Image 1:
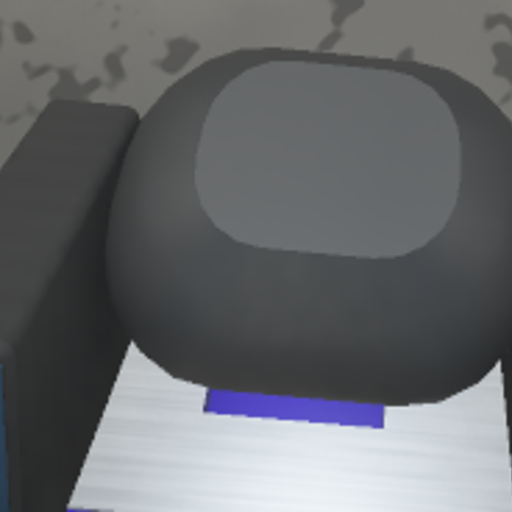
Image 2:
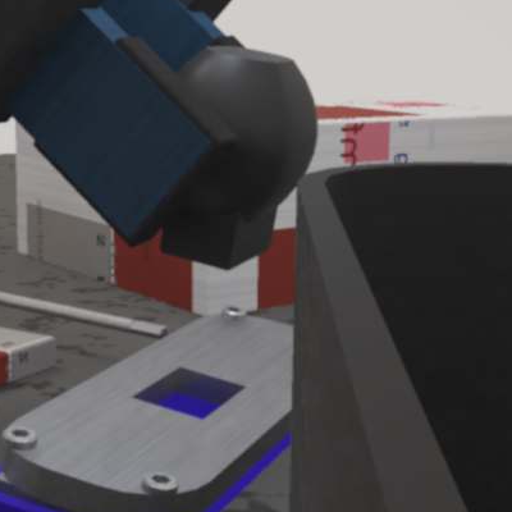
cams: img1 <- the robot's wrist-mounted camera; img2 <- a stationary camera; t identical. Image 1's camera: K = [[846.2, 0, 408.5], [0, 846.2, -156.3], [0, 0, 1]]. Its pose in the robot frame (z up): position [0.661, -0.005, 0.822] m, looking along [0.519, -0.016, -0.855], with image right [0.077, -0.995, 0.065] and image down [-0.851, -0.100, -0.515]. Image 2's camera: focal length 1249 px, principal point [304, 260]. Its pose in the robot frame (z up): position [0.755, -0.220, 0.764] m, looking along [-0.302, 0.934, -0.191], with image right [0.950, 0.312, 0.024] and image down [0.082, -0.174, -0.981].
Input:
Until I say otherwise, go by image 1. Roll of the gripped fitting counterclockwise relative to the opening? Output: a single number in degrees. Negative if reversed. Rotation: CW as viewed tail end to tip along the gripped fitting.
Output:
0
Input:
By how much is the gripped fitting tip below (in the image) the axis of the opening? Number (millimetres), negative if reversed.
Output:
-0.9
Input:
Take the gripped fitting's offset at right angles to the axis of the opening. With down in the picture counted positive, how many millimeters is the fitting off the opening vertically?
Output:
-0.9 mm
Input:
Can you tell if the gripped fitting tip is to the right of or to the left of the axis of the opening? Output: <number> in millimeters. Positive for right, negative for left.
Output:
3.0
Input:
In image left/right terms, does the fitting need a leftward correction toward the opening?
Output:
Yes
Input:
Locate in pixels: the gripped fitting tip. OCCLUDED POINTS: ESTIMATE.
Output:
[325, 286]
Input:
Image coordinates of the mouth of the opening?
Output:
[302, 352]
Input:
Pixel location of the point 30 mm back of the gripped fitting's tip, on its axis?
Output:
[329, 190]
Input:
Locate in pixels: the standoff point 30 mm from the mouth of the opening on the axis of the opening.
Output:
[297, 295]
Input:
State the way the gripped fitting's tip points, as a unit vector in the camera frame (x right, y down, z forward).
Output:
[-0.08, 0.65, 0.75]
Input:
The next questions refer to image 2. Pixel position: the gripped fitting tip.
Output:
[216, 251]
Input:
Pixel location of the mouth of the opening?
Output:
[190, 391]
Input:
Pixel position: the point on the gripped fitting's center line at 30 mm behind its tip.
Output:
[243, 97]
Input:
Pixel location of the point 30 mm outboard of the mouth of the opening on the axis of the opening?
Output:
[216, 248]
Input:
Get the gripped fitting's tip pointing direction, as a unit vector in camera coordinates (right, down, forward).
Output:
[-0.18, 0.95, 0.25]
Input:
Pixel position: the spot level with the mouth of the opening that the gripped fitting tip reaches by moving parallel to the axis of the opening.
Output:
[190, 397]
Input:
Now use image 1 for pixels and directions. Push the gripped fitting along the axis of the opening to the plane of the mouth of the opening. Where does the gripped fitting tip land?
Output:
[324, 344]
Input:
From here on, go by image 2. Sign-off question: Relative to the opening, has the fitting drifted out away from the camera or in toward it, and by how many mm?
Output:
In toward the camera, 3.1 mm
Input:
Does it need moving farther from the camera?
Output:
Yes.
